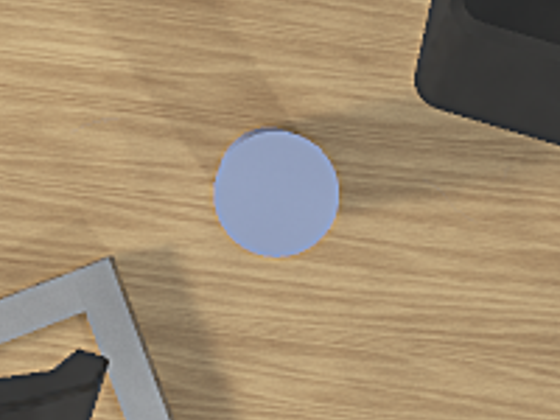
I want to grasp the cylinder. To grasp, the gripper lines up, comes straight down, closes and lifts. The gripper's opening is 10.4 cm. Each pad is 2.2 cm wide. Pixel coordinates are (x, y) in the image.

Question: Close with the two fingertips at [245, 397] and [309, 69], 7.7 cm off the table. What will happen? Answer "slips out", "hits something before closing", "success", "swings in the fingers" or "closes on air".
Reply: success
